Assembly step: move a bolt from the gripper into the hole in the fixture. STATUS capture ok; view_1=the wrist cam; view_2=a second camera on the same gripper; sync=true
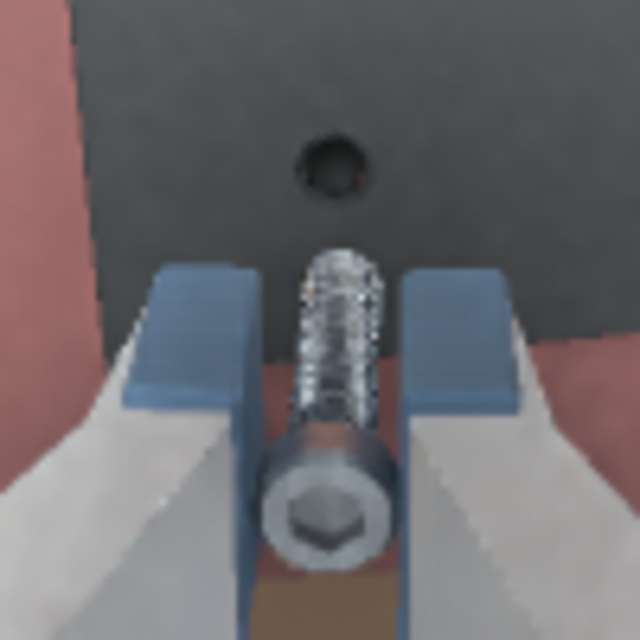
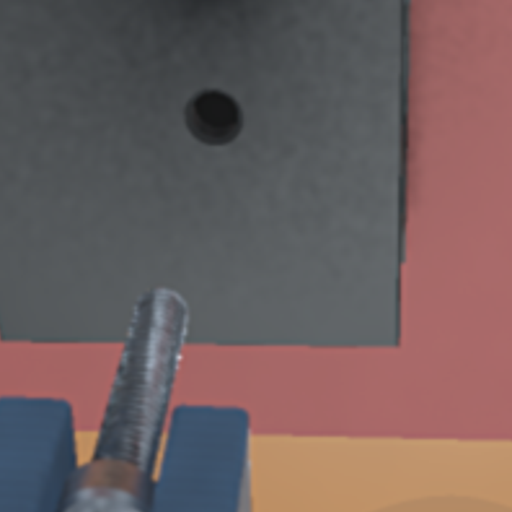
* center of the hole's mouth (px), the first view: [335, 170]
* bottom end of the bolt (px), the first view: [343, 280]
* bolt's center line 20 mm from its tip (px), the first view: [335, 391]
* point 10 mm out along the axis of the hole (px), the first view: [337, 200]
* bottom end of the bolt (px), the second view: [162, 310]
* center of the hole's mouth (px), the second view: [213, 117]
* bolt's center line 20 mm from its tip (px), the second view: [136, 414]
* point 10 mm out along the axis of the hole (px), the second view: [202, 153]
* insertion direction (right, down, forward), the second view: [0.12, -0.70, 0.71]
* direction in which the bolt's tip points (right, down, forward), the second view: [0.07, -0.65, 0.76]
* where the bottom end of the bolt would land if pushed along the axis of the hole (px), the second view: [215, 138]
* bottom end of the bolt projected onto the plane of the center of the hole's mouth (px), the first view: [334, 142]
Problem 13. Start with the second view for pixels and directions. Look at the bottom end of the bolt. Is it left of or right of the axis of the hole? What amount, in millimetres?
1 mm right
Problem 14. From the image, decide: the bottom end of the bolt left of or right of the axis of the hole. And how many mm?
1 mm right
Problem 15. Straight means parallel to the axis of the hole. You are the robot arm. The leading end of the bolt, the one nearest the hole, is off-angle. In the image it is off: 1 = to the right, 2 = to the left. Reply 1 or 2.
2
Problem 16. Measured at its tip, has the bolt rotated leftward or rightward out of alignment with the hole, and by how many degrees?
Leftward, 2°
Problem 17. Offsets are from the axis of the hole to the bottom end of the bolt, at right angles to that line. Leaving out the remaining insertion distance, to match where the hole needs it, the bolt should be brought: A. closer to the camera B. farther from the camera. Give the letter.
A
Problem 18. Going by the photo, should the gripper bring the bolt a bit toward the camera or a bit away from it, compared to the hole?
A bit toward the camera, 3 mm.
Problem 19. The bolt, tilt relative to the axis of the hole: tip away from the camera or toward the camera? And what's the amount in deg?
5° away
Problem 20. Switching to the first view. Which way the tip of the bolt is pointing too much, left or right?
It points too much to the right.
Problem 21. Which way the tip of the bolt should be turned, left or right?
It should be turned to the left.
